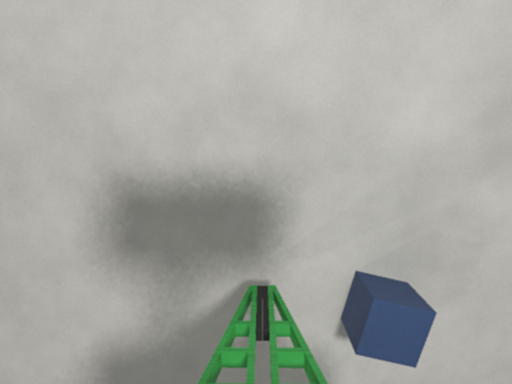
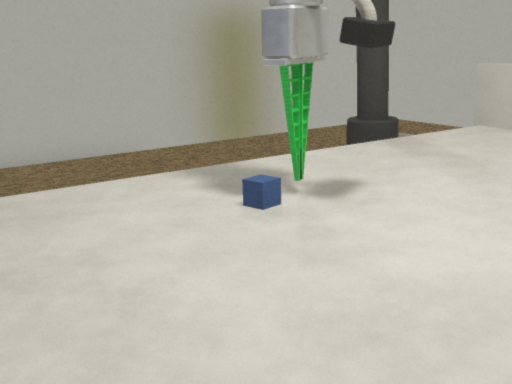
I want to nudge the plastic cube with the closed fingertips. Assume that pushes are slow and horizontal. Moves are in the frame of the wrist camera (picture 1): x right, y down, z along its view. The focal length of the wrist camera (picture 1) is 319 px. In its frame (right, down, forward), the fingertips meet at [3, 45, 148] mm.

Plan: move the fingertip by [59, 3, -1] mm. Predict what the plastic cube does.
It slides, and turns clockwise by about 50° (seen from above).

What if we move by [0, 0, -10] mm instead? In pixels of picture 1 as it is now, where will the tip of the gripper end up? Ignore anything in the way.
[262, 297]
